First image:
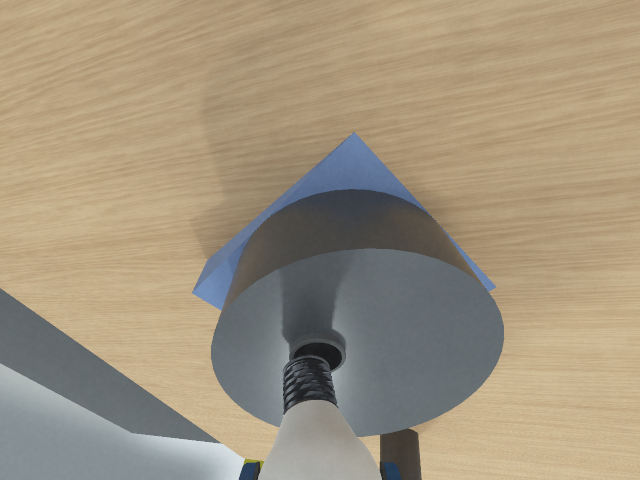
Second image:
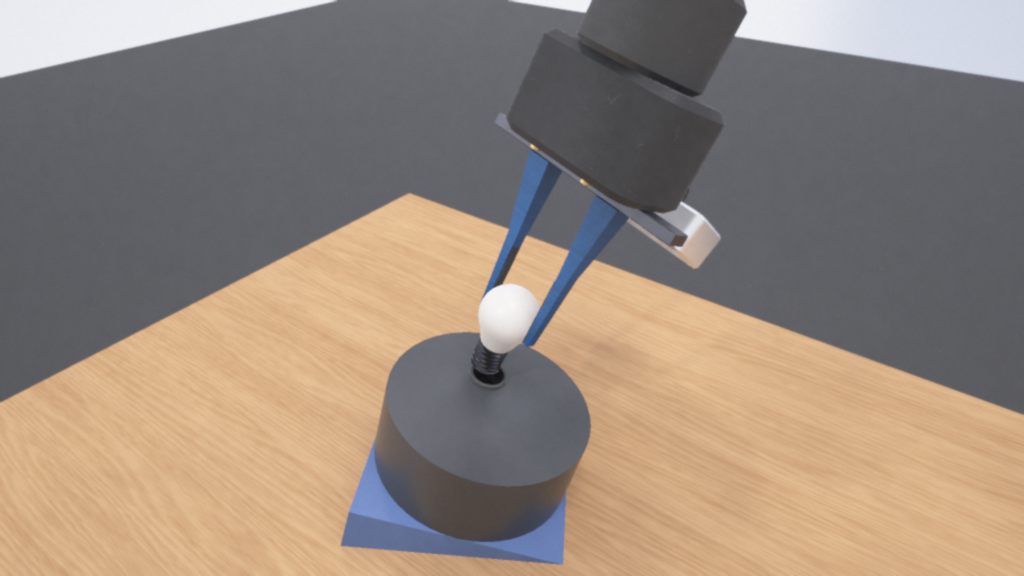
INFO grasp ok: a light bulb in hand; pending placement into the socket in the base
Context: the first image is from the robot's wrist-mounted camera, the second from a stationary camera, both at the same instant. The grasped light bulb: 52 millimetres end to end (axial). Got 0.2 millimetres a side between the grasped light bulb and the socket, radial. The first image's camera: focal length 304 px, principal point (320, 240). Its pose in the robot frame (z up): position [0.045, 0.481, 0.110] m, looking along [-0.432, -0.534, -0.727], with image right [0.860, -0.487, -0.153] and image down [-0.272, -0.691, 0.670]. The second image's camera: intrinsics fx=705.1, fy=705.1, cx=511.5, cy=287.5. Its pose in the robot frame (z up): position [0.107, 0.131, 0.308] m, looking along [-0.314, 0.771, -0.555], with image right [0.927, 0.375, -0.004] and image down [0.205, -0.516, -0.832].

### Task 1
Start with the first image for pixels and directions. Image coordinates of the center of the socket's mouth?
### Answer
(317, 358)

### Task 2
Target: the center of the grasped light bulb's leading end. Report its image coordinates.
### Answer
(306, 370)

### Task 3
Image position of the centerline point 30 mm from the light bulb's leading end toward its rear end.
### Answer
(316, 467)

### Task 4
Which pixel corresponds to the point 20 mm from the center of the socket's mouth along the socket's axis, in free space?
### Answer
(318, 416)

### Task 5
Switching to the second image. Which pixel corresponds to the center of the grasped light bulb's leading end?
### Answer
(484, 363)

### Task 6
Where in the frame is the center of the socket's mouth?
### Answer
(488, 373)

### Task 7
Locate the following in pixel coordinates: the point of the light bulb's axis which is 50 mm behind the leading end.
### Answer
(519, 295)

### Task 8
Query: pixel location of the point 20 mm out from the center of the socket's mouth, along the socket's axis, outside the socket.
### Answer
(497, 345)

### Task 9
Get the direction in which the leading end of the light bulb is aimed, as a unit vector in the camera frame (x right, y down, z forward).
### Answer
[-0.36, 0.74, 0.56]

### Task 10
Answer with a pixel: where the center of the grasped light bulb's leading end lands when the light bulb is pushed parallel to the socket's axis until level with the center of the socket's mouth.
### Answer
(483, 369)

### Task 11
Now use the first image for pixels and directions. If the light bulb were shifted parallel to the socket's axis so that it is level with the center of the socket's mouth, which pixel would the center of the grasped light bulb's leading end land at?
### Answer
(306, 360)

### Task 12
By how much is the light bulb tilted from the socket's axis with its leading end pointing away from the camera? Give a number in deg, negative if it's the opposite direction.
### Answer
4

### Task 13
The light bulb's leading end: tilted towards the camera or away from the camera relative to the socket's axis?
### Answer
away

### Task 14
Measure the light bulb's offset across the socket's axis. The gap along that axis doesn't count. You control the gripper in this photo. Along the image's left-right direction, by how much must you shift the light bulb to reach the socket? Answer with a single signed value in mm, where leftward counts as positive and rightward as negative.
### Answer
-3.9 mm

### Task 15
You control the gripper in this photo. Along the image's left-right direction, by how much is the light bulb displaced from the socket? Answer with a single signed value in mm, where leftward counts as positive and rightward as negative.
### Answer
+3.9 mm

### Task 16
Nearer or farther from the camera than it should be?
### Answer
farther

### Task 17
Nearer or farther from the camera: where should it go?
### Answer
nearer

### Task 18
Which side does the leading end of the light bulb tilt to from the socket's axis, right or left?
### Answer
left

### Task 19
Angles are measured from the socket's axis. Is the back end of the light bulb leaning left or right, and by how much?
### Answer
Right, 6°

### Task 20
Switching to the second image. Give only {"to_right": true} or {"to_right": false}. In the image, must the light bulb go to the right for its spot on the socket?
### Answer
{"to_right": true}

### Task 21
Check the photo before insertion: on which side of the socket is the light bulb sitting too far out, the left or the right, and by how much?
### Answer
The left, 3.5 mm
